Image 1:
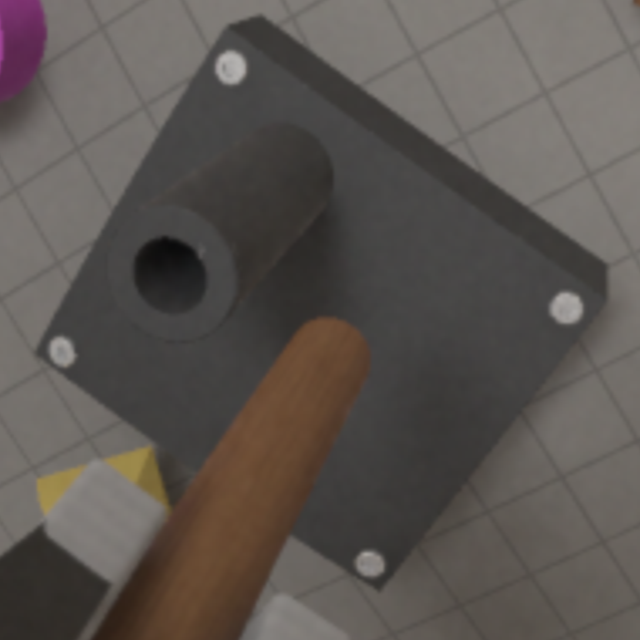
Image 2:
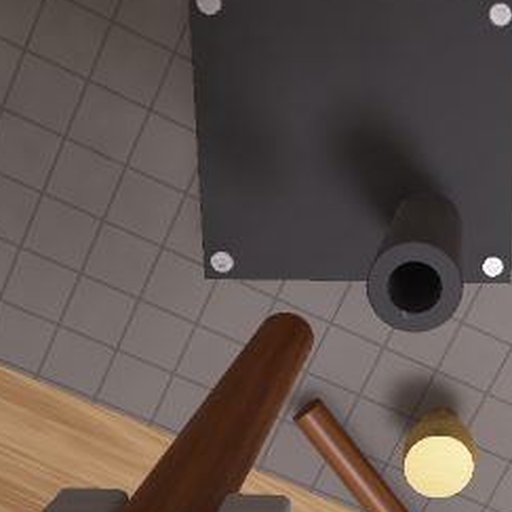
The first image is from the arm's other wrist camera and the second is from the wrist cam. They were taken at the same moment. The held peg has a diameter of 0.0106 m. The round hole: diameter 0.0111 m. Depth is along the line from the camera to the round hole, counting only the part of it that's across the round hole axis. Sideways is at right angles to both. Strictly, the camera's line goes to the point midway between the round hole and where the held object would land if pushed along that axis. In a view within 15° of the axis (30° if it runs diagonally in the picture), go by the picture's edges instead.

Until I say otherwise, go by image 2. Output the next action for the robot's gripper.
Move the held peg 18.8 mm right and 16.9 mm closer to the camera. Then push it straight in.
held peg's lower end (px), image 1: (330, 356)
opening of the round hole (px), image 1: (169, 275)
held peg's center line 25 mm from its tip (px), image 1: (280, 440)
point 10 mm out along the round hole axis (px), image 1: (143, 299)
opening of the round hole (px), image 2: (414, 287)
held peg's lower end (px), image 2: (285, 338)
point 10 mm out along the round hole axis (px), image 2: (411, 302)
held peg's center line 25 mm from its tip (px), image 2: (251, 393)
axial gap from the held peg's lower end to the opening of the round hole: 8.3 mm
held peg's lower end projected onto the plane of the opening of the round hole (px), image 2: (295, 324)
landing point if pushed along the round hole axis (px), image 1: (343, 334)

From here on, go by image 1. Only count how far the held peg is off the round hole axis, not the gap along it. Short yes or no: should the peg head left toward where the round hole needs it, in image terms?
Yes

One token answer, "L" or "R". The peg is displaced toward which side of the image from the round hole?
R
